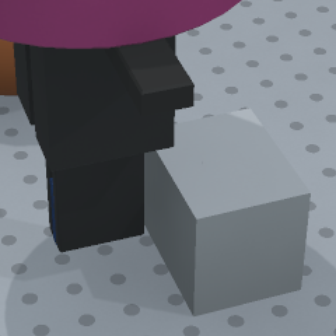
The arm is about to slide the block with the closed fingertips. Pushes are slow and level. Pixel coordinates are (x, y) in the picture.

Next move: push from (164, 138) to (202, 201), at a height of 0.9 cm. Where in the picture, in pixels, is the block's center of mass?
(222, 209)

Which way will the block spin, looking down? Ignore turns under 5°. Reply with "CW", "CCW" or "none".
none
